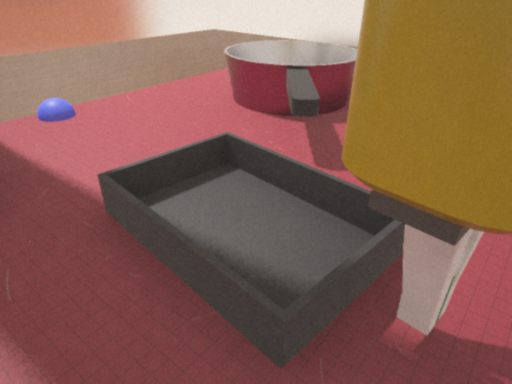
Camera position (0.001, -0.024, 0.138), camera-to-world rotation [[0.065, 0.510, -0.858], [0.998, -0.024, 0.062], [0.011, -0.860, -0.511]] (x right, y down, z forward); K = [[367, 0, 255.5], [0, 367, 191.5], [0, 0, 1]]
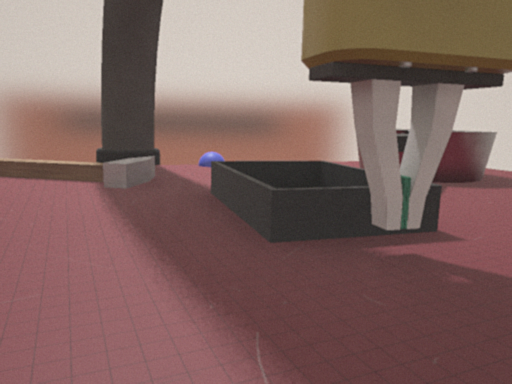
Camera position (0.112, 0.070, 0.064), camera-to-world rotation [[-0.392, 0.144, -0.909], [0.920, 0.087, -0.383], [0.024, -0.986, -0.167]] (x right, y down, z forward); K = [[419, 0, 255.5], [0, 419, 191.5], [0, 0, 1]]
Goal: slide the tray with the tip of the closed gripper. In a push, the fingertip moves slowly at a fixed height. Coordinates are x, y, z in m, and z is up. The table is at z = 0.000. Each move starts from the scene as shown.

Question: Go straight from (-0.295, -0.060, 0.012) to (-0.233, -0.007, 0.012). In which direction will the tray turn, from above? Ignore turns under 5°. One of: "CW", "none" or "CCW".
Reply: CW

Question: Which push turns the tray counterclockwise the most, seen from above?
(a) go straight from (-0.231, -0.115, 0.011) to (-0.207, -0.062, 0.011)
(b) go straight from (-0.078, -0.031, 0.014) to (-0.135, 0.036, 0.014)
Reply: (b)

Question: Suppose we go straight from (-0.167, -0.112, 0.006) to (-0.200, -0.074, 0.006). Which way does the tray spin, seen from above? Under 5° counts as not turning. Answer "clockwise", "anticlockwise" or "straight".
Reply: clockwise

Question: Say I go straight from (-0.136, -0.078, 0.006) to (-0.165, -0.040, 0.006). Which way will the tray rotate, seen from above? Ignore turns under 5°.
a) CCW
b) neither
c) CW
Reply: b

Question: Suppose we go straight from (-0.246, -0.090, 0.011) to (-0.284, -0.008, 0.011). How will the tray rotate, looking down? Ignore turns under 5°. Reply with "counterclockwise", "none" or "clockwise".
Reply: clockwise

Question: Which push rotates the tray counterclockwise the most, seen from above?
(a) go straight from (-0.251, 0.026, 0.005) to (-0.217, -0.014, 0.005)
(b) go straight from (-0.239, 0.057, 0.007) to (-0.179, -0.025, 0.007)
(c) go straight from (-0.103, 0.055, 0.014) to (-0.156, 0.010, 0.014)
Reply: (a)
